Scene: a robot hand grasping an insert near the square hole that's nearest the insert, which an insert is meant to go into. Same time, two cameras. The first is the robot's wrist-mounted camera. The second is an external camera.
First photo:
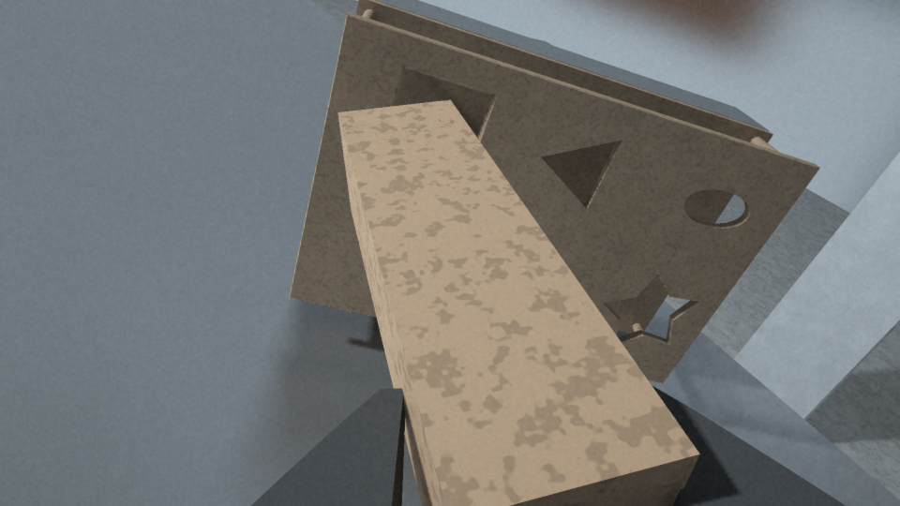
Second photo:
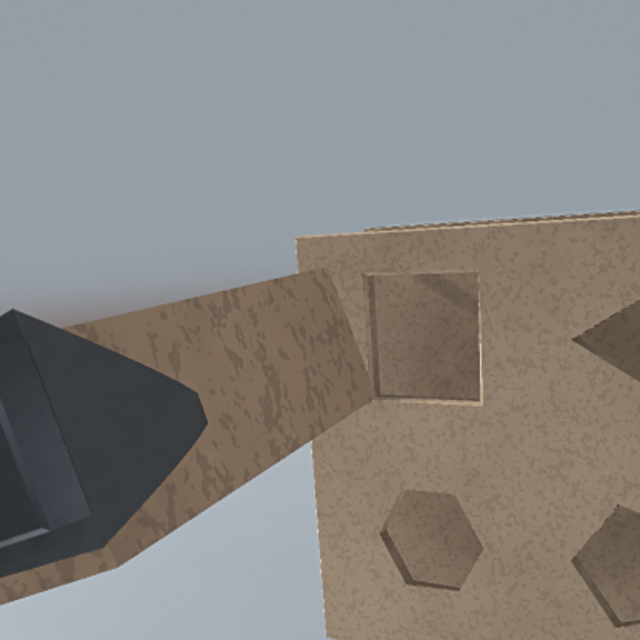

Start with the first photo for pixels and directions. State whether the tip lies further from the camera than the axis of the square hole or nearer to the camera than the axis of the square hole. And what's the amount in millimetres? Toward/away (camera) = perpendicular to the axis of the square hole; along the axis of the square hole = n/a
Nearer, 3.9 mm
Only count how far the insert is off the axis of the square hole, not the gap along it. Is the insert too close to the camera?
Yes.
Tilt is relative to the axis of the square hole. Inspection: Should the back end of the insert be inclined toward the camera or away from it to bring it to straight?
The back end should be inclined 3° toward the camera.
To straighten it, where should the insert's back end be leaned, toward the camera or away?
It should be leaned toward the camera.
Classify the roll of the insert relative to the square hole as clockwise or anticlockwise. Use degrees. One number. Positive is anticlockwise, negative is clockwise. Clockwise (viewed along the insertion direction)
19
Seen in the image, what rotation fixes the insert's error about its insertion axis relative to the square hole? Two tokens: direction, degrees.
clockwise 19
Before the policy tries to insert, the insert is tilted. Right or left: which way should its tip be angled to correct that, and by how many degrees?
Right, 15 degrees
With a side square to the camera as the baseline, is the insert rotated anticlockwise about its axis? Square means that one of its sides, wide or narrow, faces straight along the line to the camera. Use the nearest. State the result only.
No
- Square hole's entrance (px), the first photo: (436, 125)
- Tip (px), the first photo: (398, 157)
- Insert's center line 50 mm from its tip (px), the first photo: (439, 253)
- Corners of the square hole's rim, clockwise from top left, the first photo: (404, 68), (493, 96), (464, 177), (381, 153)
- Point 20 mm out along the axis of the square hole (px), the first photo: (436, 146)
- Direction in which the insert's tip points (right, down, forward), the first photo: [-0.26, -0.59, 0.77]
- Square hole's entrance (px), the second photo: (421, 338)
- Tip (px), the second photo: (293, 356)
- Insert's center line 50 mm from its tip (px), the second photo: (203, 395)
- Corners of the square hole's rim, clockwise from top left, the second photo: (365, 276), (475, 272), (479, 402), (372, 397)
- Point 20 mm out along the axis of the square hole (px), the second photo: (382, 349)
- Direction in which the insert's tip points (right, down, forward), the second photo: [0.35, -0.32, 0.88]
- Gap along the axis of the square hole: 41.3 mm
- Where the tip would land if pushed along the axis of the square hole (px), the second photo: (382, 332)
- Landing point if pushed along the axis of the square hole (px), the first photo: (405, 112)
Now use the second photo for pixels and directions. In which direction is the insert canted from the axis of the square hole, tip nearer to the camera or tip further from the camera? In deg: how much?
Further, 15 degrees
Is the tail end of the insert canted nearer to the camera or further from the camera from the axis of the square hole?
Nearer
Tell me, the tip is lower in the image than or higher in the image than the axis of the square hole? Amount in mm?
Higher, 4.2 mm
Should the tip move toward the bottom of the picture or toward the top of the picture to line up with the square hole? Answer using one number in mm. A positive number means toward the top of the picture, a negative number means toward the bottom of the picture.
-4.2
